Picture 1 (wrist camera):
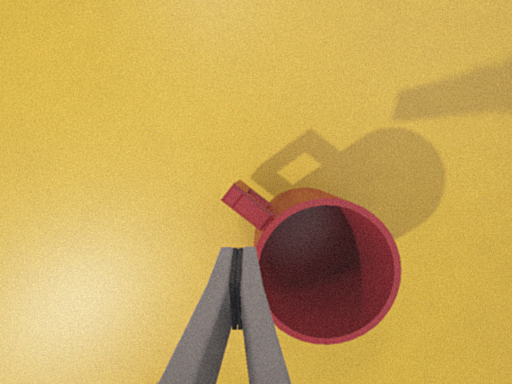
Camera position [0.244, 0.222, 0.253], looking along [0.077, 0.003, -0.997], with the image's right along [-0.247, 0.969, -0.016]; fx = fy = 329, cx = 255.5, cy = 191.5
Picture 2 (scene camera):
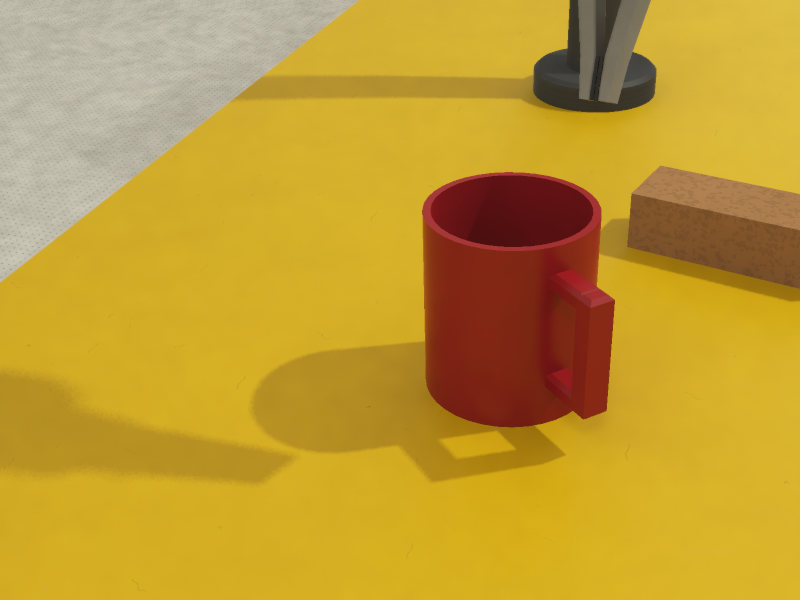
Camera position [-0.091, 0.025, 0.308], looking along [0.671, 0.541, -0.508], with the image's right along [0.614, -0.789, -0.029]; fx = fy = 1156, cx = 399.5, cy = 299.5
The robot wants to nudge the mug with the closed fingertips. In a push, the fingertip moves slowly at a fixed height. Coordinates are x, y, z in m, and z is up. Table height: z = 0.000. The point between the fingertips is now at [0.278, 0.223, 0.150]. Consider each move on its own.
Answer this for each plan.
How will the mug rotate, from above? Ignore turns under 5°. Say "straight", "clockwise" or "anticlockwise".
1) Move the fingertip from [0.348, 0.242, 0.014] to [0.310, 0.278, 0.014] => anticlockwise
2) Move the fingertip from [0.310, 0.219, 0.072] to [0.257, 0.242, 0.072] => clockwise
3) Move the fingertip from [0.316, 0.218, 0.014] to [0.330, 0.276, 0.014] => anticlockwise
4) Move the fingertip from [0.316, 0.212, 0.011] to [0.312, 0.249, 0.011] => anticlockwise
